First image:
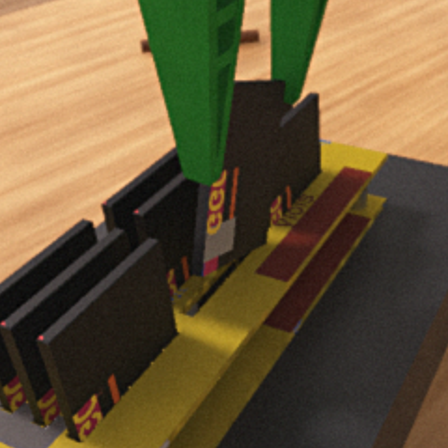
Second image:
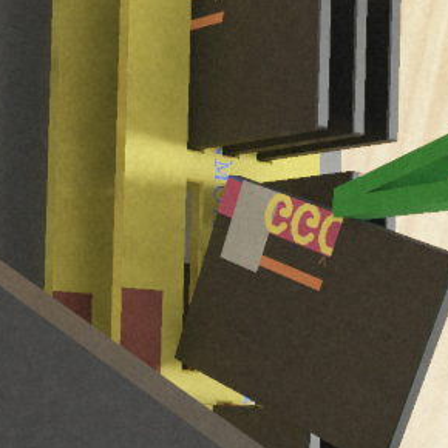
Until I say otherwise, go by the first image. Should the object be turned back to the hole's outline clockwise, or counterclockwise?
clockwise
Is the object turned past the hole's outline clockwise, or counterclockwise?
counterclockwise
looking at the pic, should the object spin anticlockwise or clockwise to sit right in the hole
clockwise
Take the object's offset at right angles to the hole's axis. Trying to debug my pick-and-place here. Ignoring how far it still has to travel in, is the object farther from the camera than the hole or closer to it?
Closer
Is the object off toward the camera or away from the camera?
toward the camera
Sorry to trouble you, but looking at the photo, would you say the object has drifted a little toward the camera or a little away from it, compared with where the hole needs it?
toward
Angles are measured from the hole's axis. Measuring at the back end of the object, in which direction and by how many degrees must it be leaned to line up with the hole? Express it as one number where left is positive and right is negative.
+12.2°
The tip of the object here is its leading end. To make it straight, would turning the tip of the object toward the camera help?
No
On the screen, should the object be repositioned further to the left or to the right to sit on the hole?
It should be repositioned further to the left.
